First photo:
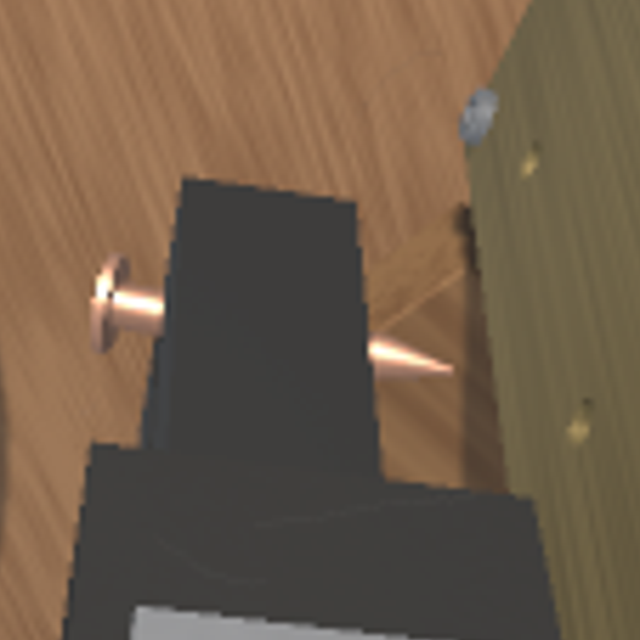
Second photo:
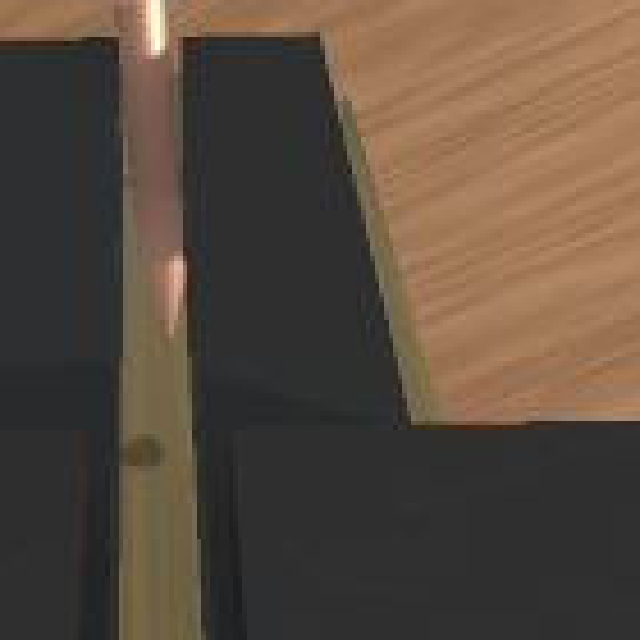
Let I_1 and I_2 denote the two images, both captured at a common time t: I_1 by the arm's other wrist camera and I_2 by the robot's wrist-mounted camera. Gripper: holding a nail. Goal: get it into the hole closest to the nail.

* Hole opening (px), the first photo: [580, 423]
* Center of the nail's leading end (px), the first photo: [452, 371]
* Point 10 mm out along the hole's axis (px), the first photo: [471, 387]
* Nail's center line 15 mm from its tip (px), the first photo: [276, 336]
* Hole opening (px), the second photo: [138, 450]
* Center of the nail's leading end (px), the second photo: [169, 334]
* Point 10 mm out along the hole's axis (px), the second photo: [159, 357]
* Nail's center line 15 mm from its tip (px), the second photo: [154, 162]
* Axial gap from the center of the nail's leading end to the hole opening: 12 mm
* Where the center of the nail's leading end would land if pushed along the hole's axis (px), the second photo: [144, 447]
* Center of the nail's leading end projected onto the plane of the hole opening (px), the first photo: [582, 414]

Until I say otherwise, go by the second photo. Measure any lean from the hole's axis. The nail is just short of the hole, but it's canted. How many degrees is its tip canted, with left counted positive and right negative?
-16°

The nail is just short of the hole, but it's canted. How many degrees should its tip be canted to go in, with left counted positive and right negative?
+16°

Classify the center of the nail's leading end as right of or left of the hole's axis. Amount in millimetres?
0 mm

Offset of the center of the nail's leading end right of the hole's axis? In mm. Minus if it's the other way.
0

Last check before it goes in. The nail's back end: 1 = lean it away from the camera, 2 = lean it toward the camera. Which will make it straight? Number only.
2
